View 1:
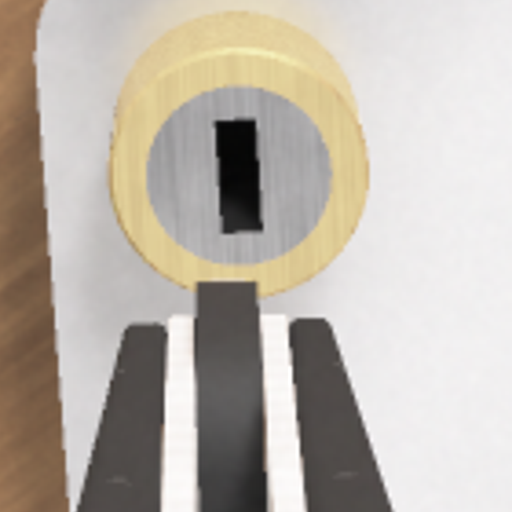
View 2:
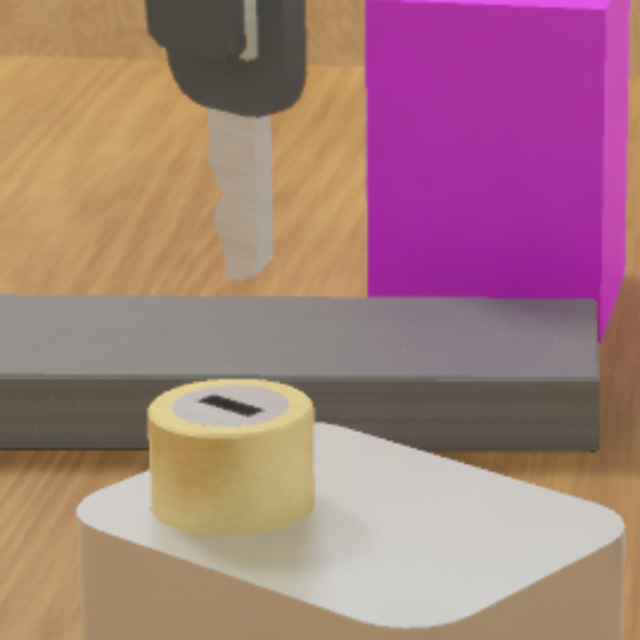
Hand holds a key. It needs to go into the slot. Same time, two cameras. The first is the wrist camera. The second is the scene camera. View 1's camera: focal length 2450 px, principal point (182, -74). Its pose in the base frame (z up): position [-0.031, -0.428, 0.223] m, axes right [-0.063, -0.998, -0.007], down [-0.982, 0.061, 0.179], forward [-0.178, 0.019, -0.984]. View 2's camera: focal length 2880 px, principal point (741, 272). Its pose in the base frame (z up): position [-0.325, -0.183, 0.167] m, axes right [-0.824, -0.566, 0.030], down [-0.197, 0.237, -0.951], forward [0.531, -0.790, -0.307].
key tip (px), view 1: (226, 297)
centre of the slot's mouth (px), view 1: (238, 176)
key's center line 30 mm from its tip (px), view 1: (231, 464)
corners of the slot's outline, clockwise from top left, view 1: (214, 120), (256, 118), (263, 231), (221, 233)
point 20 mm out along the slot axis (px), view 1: (243, 255)
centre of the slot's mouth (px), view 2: (230, 405)
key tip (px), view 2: (240, 276)
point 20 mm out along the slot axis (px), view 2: (226, 253)
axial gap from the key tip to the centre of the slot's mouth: 18.2 mm
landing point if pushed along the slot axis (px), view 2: (244, 415)
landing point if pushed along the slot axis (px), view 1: (224, 221)
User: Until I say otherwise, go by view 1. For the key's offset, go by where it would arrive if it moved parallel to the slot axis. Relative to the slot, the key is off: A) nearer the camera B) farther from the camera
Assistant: B
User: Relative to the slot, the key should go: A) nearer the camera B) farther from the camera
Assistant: A
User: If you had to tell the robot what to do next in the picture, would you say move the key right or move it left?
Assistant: I'd say move it right.
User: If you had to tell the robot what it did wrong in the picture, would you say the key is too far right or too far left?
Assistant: I'd say it's too far left.
